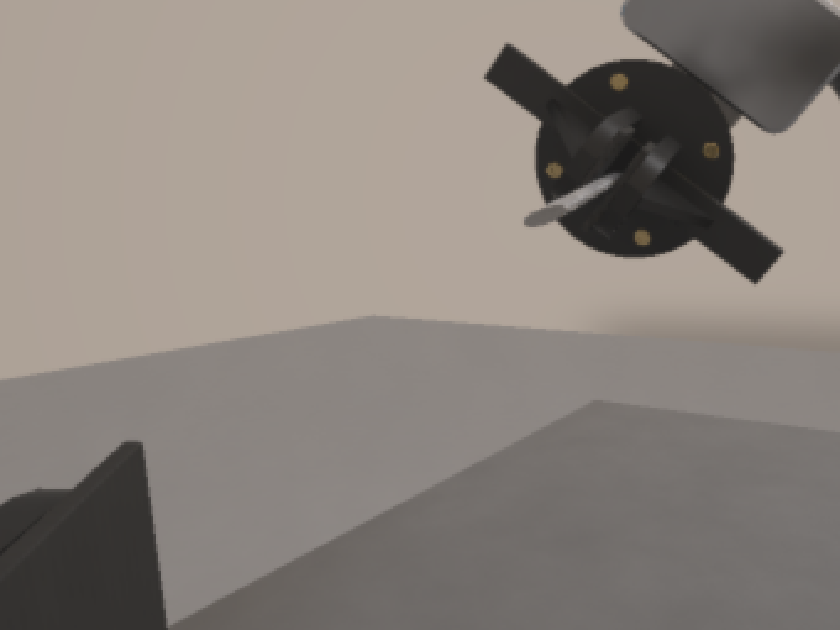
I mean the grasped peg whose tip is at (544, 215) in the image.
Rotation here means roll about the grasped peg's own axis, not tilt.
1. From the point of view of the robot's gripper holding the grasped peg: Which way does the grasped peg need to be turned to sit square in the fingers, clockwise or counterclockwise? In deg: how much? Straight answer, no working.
32 degrees clockwise
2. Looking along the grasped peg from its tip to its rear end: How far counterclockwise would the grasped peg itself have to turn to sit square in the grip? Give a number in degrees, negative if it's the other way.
32
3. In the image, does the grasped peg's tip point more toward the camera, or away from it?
Toward
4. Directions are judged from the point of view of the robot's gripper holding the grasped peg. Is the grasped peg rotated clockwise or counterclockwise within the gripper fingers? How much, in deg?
32 degrees counterclockwise
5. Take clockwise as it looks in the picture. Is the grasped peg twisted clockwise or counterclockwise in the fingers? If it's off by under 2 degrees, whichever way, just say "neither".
Clockwise
